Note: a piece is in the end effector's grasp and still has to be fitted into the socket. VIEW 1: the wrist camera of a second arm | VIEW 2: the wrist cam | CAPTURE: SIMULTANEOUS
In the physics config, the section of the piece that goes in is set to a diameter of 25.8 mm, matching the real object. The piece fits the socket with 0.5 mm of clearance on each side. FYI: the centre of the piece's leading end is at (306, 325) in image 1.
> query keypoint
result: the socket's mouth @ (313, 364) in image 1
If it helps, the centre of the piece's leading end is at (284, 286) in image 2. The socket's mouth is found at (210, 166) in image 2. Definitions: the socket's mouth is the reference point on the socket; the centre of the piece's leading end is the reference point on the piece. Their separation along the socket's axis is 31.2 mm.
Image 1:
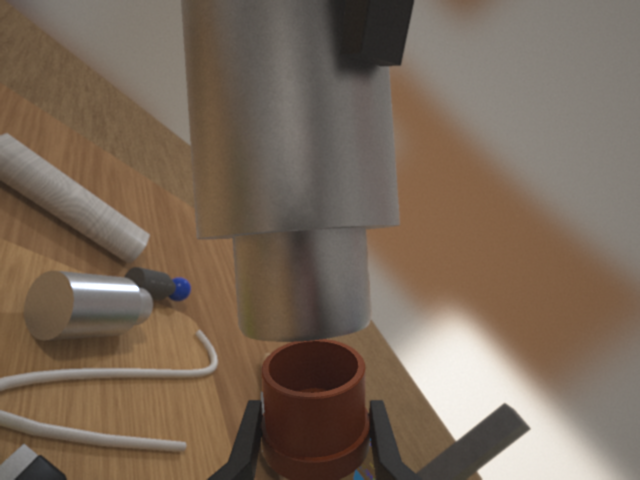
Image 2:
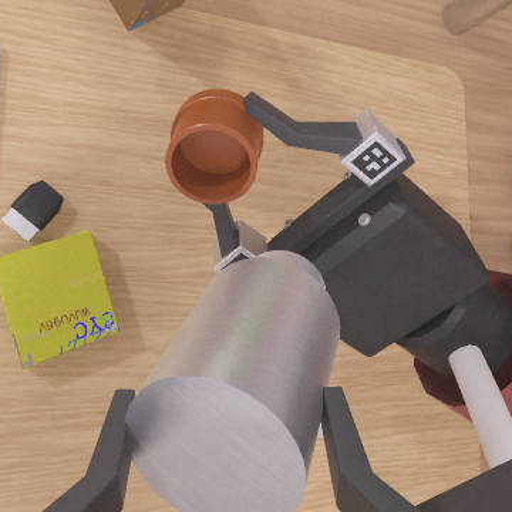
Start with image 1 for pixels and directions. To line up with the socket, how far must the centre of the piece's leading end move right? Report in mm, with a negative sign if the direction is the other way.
1.4
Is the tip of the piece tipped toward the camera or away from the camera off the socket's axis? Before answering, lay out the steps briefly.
If it were straight, the piece would be seen about 62° from end-on
It's seen about 78° from end-on
Its back end leans 78 - 62 = 16° away from the camera, so its tip points toward the camera
Answer: toward
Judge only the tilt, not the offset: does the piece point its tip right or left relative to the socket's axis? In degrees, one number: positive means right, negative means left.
2
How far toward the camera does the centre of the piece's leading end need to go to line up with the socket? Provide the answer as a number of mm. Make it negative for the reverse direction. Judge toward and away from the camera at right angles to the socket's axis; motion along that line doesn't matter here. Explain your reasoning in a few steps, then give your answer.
Image 1: tip at (306, 325), socket at (313, 364)
Image 2: tip at (284, 286), socket at (210, 166)
Let g be the gap along the axis, d the offset away from image 1's camera, and s the offset to the right in image 1
s ≈ -1.4 mm
In image 1 it looks 7.3 mm out along the axis: 0.84 g + 0.54 d = 7.3
In image 2 it looks 30.1 mm across the axis (right is positive): -0.88 d + 0.47 s = 30.1
Solving: g = 31.2 mm, d = -35.0 mm
Answer: -35.0
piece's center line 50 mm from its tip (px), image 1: (288, 70)
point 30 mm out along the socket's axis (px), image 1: (309, 270)
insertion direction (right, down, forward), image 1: [0.03, 0.96, 0.27]
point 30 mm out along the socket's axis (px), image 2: (199, 216)
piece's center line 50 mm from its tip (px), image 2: (235, 399)
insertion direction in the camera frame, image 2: [0.09, -0.49, 0.87]
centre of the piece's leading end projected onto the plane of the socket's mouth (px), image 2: (284, 227)
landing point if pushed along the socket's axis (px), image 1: (311, 456)
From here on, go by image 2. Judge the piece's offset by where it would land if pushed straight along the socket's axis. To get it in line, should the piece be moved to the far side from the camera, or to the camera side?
To the camera side, 21.7 mm.
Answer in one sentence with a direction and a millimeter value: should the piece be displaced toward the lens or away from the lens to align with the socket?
It should be displaced 21.7 mm toward the lens.
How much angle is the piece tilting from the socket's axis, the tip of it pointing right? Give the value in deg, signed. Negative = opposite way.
14
